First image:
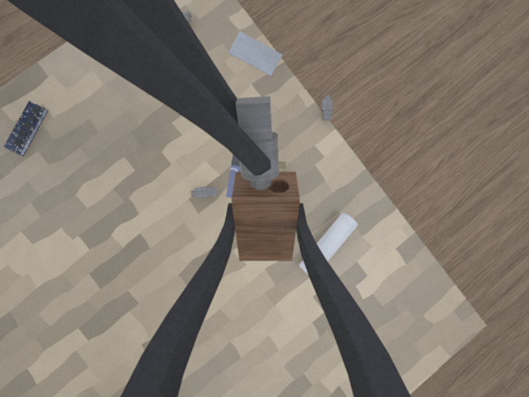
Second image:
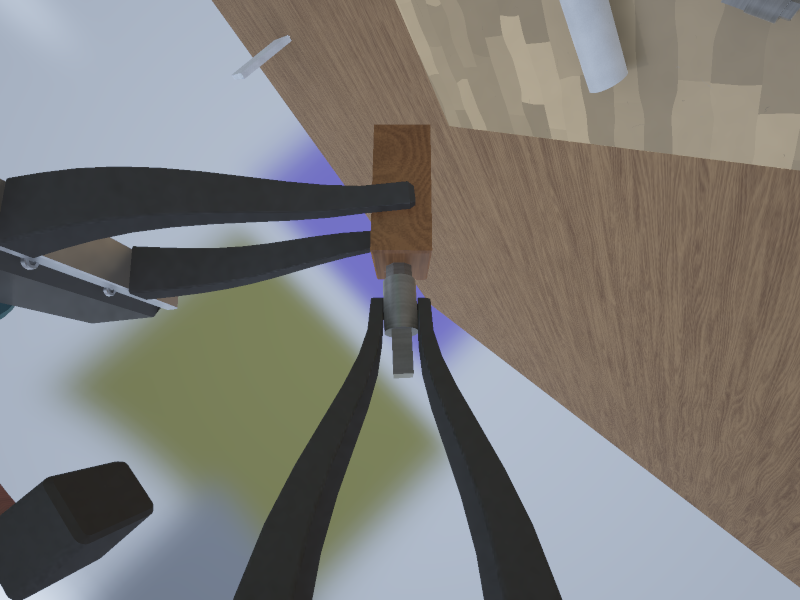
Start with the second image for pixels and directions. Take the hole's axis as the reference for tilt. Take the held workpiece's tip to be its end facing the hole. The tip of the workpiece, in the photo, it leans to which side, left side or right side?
left
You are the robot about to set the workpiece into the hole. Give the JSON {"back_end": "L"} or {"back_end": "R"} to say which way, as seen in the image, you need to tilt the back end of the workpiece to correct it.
{"back_end": "L"}
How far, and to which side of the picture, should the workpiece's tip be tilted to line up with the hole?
3° to the right
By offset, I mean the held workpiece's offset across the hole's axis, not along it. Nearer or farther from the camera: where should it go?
farther
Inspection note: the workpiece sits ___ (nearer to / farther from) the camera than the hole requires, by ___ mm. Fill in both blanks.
Nearer to, 8.3 mm
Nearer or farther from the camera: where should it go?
farther
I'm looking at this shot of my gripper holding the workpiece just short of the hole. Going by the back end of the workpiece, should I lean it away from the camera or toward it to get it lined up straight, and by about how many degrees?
Away from the camera, 4°
